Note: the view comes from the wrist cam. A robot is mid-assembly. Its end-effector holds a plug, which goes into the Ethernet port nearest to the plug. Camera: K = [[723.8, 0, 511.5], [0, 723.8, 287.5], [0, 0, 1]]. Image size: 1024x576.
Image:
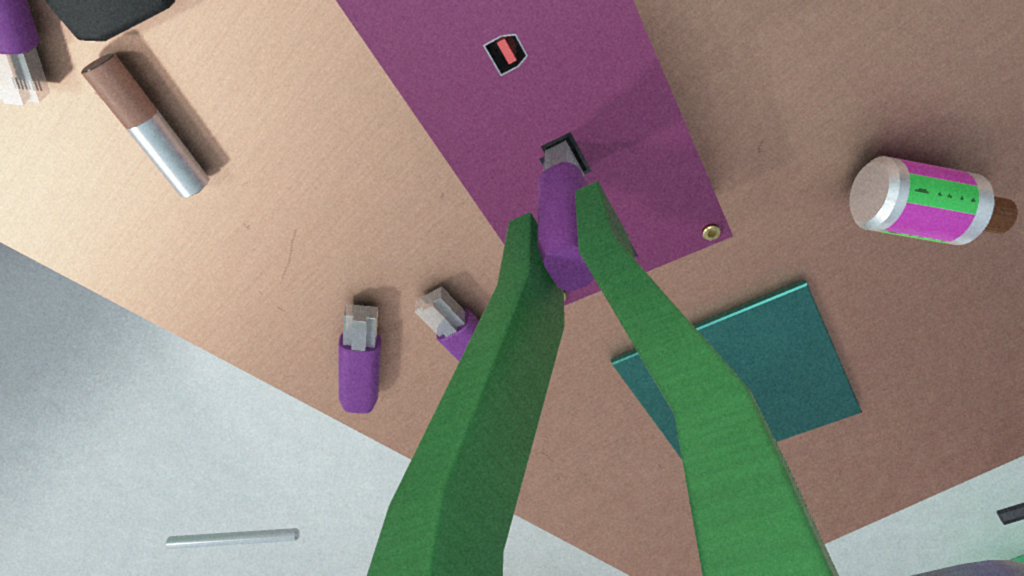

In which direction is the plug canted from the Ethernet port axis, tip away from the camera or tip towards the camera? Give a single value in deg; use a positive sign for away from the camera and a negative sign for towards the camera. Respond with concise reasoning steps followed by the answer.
If it were straight, the plug would be seen about 31° from end-on
It's seen about 28° from end-on
Its tail end leans 31 - 28 = 3° towards the camera, so its tip points away from the camera
So: 3

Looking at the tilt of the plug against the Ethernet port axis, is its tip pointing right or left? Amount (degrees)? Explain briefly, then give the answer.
Tip at (564,161)
50 mm back along its center line: (569,264)
If it were straight, that would be at (581,273)
The difference has a component of 11.2 px left
At about 4.38 px/mm, that's 11.2 / 4.38 = 2.6 mm
Its tail end leans asin(2.6 / 50) = 3° that way, so its tip points right
So: Right, 3°

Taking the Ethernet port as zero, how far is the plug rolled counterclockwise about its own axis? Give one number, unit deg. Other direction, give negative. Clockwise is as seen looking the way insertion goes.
1

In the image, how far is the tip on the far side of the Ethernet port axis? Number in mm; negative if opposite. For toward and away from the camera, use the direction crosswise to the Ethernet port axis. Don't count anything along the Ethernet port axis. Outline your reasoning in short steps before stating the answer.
Tip at (564,161), Ethernet port at (566,158)
Gap along the axis ≈ 0.6 mm
Pushed straight in, it lands at (564,160)
Its miss has a component of 1.5 px away from the camera
Scale that way ≈ 3.08 px/mm
Offset = 1.5 / 3.08 = 0.5 mm
So: 0.5

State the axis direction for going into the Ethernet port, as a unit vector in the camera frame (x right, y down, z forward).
[-0.02, -0.65, 0.76]

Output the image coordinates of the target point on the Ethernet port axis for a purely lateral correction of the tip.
(566,160)
